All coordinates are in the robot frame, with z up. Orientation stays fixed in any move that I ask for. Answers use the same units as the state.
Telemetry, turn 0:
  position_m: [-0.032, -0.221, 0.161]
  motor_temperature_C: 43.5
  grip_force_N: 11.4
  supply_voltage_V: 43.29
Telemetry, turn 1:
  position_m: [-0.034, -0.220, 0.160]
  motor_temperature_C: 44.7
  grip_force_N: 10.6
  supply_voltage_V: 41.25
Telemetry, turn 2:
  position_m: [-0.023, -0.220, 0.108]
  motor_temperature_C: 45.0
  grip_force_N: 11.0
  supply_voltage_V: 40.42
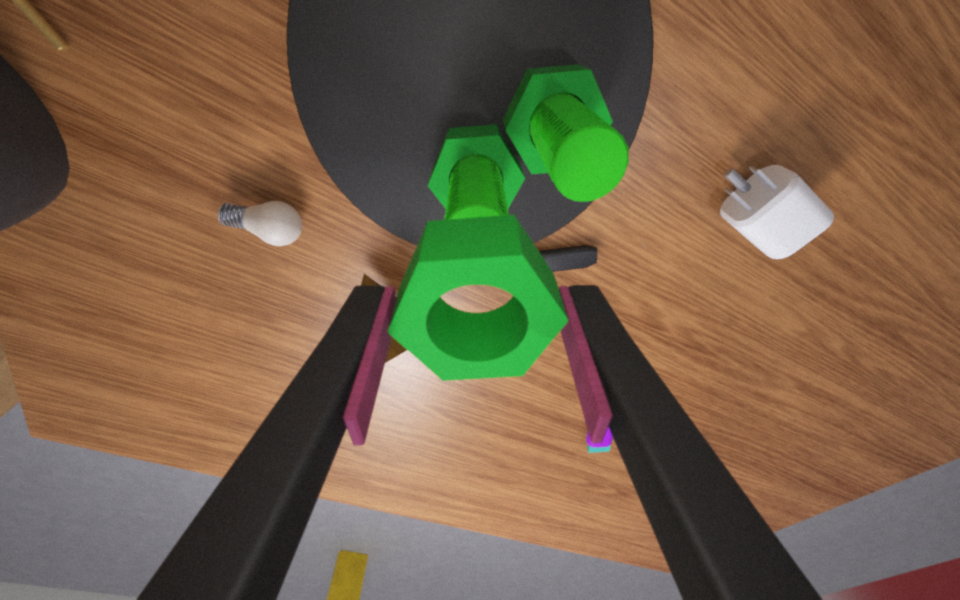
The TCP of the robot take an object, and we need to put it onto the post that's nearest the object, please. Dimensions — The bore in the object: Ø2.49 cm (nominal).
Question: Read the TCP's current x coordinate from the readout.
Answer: -0.023
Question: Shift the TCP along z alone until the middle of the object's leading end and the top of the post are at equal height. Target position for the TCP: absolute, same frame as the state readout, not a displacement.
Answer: [-0.023, -0.220, 0.082]
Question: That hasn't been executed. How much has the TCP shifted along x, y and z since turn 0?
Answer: [0.009, 0.001, -0.053]
